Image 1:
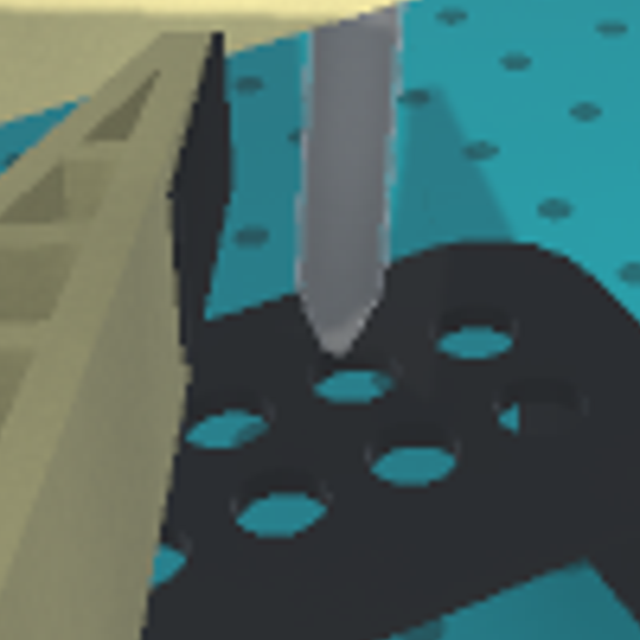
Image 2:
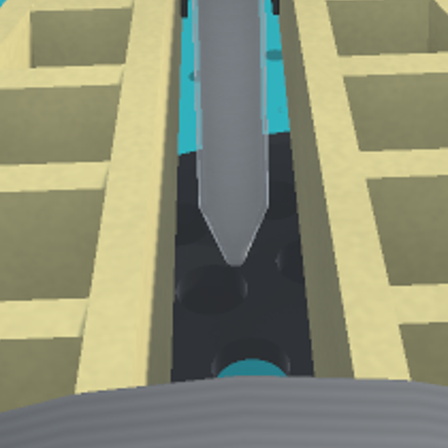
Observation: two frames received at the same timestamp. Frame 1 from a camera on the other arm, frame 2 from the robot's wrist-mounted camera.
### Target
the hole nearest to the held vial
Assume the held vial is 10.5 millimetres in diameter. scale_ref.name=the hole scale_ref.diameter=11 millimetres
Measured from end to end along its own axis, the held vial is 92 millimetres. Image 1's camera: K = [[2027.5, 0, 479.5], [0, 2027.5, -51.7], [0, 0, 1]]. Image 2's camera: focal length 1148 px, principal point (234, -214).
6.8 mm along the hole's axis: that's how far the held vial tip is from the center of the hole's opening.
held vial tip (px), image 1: (335, 348)
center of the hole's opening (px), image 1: (353, 372)
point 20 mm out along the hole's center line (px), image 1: (343, 236)
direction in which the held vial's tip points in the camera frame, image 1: [-0.08, 0.90, 0.43]
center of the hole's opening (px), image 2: (211, 289)
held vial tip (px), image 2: (235, 260)
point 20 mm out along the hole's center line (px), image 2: (207, 177)
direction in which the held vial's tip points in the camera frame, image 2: [0.02, 0.98, 0.17]
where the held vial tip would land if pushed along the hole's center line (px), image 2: (236, 298)
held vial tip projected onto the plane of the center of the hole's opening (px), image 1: (339, 394)

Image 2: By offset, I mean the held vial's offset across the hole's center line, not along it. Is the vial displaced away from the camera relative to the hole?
No

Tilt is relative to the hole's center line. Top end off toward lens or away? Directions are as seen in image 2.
away

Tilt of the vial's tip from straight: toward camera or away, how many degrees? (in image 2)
Toward, 7°

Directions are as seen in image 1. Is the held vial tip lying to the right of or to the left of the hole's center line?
left

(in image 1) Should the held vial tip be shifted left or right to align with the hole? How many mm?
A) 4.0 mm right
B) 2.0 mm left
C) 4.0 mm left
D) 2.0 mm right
D
